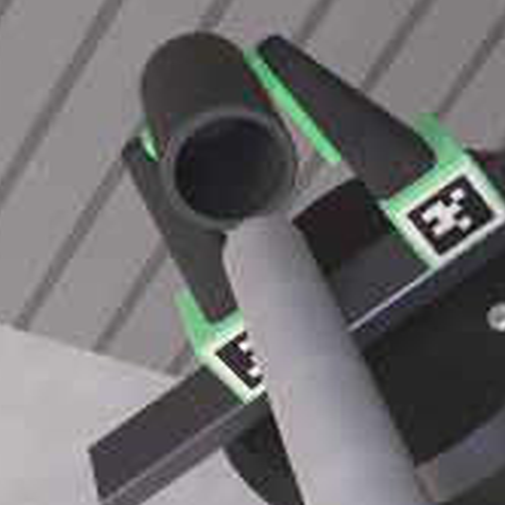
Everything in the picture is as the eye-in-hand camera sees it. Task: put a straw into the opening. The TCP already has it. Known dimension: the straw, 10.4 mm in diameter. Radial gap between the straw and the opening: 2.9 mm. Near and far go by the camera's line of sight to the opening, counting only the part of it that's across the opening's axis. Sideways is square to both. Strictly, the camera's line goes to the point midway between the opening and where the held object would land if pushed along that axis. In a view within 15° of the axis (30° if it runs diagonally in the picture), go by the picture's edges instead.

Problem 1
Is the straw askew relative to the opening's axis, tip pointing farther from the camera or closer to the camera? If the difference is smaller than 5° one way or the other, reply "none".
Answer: none
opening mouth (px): (230, 169)
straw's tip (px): (264, 253)
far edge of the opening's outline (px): (249, 216)
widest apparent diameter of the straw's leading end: 84 px
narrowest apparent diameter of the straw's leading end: 74 px
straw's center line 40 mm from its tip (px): (350, 462)
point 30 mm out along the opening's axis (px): (272, 272)
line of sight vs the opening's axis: 26°
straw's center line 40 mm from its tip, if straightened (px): (350, 462)
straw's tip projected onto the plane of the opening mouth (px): (230, 169)
